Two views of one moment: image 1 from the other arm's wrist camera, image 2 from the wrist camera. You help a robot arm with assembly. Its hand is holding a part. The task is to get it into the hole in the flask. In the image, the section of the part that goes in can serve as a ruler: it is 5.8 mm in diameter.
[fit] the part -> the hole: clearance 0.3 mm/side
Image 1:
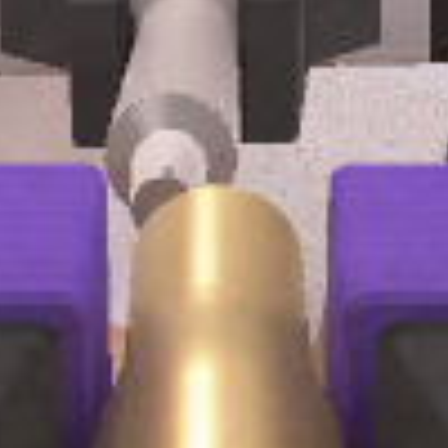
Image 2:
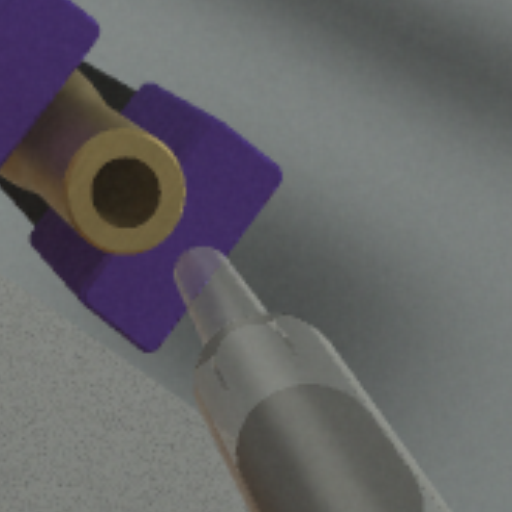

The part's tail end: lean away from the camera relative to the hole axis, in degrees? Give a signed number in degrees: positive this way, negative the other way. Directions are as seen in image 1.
9.8

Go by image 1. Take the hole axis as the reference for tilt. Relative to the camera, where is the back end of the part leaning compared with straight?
Away from the camera

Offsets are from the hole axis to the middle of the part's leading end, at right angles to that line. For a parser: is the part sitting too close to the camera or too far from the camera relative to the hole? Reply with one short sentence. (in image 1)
It is too far from the camera.

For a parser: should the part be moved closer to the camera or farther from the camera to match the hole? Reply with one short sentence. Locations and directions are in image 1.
It should be moved closer to the camera.

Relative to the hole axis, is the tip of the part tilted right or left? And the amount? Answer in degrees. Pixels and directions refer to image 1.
Left, 0.9 deg

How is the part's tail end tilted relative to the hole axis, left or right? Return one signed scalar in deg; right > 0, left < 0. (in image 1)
0.9
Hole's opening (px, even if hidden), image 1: (217, 263)
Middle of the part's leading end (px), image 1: (163, 208)
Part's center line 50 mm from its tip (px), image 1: (181, 85)
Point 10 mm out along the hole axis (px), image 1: (217, 203)
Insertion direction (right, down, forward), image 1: [0.00, 0.44, -0.90]
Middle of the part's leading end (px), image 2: (202, 274)
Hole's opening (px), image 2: (125, 192)
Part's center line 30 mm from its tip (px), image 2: (334, 493)
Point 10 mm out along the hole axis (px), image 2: (166, 225)
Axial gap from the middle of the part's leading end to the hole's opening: 12.1 mm
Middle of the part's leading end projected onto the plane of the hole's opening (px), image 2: (150, 230)
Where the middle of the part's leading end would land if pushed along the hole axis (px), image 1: (159, 280)

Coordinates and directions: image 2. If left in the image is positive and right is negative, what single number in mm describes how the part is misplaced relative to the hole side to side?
-2.2 mm
